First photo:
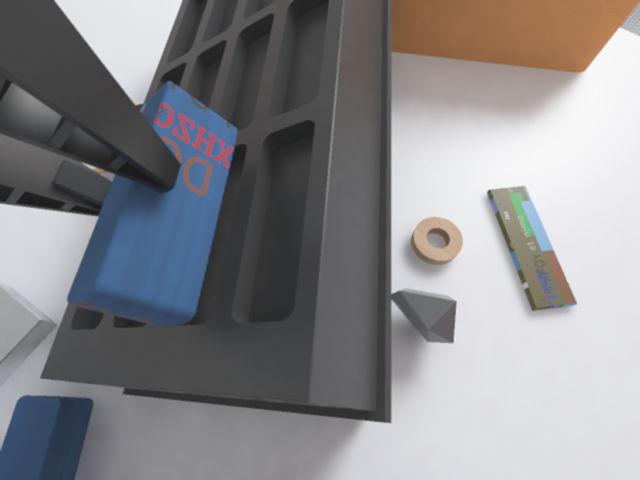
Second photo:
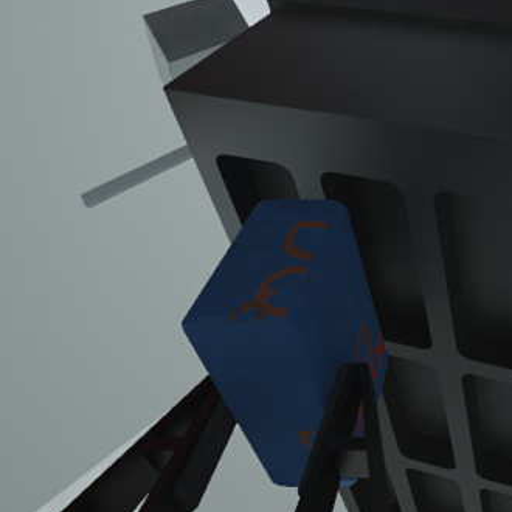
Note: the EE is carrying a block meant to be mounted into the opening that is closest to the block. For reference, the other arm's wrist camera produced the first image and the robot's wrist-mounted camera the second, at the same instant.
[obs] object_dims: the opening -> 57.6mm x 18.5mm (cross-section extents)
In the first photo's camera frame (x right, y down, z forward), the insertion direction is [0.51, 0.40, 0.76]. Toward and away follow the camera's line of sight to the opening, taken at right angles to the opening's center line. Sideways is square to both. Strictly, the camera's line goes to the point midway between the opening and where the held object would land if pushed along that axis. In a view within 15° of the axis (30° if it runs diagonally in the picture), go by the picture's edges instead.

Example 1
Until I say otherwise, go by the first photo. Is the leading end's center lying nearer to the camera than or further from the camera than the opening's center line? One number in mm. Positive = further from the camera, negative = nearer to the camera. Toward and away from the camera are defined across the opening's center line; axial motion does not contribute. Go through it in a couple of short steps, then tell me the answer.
The first photo: leading end at (202, 220), opening at (208, 227)
The second photo: leading end at (330, 290), opening at (381, 269)
Let g be the gap along the axis, d the offset away from the first photo's camera, and s the offset downward in the first photo
s ≈ -0.7 mm
In the first photo it looks 2.4 mm out along the axis: 0.82 g + 0.58 d = 2.4
In the second photo it looks -7.2 mm across the axis (right is positive): 1.0 d + 0.07 s = -7.2
Solving: g = 8.0 mm, d = -7.2 mm
So: -7.2
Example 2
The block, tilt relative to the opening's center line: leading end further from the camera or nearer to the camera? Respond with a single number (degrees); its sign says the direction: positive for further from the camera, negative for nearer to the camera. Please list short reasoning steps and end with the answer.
Leading end at (202, 220)
20 mm back along its center line: (127, 184)
If it were straight, that would be at (136, 180)
The difference has a component of 6.6 px further from the camera
At about 1.95 px/mm, that's 6.6 / 1.95 = 3.4 mm
Its rear end leans asin(3.4 / 20) = 10° that way, so its leading end points nearer to the camera
So: -10
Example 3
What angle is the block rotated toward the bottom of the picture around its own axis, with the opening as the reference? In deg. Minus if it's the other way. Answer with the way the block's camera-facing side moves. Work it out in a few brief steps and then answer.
Across its leading end, its midline runs from (175, 323) to (222, 139)
Matched to the opening, that would run from (175, 323) to (222, 139)
So it's rolled about 0°
So: 0
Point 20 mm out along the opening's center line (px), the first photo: (151, 193)
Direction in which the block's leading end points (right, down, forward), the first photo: [0.67, 0.38, 0.64]
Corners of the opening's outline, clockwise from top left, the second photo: (316, 169), (401, 183), (434, 351), (365, 336)
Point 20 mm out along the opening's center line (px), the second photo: (327, 369)
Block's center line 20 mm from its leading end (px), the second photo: (283, 406)
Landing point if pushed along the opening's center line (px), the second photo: (352, 256)
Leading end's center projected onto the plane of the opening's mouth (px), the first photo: (222, 232)
